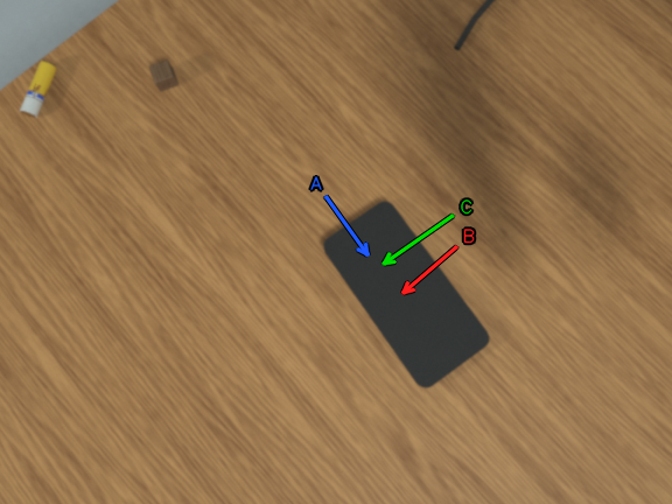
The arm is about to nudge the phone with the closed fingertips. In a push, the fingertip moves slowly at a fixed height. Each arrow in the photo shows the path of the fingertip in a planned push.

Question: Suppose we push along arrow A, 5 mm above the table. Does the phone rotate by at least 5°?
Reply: No
